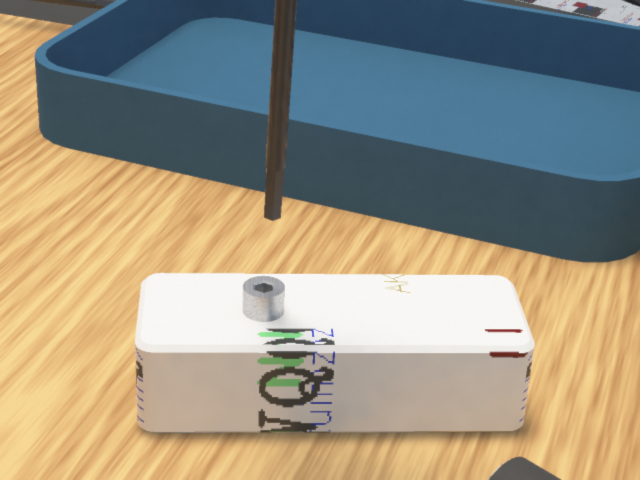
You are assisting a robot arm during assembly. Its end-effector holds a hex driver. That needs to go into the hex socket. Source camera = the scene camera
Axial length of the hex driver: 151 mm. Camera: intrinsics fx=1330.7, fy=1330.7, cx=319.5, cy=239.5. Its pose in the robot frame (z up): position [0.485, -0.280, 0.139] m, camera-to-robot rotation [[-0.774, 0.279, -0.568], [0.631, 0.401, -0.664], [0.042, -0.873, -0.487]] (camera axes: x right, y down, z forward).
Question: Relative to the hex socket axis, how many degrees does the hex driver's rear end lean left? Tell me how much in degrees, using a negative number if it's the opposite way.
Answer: -2
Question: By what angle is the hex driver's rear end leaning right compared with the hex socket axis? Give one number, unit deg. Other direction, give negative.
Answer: 2
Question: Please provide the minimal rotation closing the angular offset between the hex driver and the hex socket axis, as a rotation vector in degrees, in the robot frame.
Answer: [9, -5, 0]
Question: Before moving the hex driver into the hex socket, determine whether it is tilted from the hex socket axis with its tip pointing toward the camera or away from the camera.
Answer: Away
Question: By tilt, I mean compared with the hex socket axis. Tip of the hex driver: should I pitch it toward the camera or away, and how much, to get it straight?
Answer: Toward, 10°
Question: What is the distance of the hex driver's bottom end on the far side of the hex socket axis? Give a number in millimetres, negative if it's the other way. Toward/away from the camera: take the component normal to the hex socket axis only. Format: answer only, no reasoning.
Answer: -2
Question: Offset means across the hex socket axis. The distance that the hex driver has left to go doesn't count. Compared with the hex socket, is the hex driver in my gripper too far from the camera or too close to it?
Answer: It's too close to the camera.
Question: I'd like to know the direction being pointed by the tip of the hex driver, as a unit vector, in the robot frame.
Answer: [-0.09, -0.16, -0.98]
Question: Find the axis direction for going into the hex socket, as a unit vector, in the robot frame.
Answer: [0.00, 0.00, -1.00]
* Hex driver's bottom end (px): [272, 215]
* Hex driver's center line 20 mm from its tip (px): [279, 111]
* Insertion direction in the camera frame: [-0.04, 0.87, 0.49]
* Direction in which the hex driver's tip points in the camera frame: [-0.07, 0.77, 0.63]
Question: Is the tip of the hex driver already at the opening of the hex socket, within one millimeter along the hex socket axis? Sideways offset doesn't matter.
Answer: No
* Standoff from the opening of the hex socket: 14 mm
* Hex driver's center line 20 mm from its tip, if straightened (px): [275, 100]
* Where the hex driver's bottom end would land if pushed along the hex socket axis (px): [270, 292]
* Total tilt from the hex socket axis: 10 degrees
